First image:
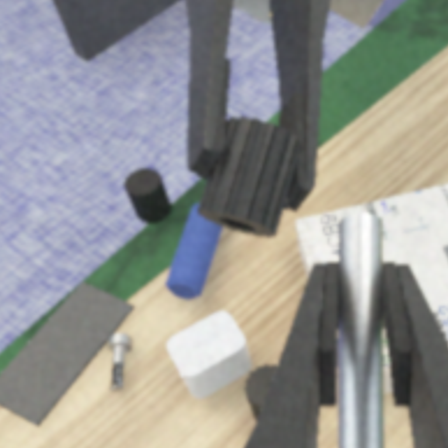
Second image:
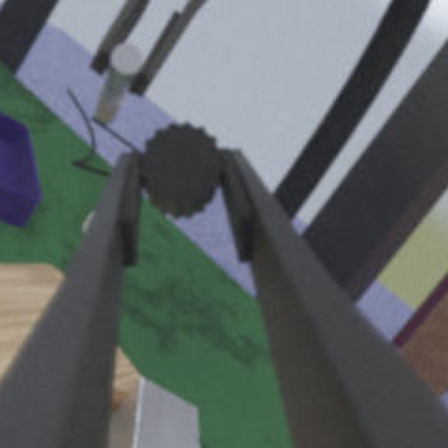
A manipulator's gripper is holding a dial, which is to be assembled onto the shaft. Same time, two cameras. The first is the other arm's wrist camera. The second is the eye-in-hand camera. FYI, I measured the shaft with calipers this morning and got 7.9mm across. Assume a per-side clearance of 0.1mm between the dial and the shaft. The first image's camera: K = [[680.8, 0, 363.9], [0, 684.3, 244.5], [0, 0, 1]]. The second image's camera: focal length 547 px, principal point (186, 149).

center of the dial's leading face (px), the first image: (237, 224)
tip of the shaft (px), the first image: (361, 221)
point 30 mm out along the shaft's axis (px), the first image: (361, 75)
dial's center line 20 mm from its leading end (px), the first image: (263, 138)
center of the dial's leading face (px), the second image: (180, 183)
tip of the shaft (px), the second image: (127, 58)
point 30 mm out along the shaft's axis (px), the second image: (141, 23)
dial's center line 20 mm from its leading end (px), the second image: (181, 163)
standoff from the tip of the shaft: 7 mm
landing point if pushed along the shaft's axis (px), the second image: (175, 183)
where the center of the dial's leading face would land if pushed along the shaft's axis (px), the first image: (235, 253)

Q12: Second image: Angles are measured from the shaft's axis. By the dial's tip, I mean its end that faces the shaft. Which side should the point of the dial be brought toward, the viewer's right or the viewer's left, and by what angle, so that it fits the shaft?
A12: The viewer's left, 10°

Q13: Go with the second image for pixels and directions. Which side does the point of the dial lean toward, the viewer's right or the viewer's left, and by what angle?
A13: The viewer's right, 10°

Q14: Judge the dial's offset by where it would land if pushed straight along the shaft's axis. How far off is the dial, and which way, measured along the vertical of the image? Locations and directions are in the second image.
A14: 31 mm toward the bottom

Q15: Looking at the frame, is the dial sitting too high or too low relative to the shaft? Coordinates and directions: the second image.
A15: Too low

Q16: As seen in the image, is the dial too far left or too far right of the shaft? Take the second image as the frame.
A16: Too far right

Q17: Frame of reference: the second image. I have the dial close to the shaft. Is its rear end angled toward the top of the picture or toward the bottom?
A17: Top

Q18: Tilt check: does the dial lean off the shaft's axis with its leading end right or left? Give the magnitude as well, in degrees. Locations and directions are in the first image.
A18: left, 14°

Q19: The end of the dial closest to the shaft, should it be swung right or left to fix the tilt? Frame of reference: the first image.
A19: It should be swung right.
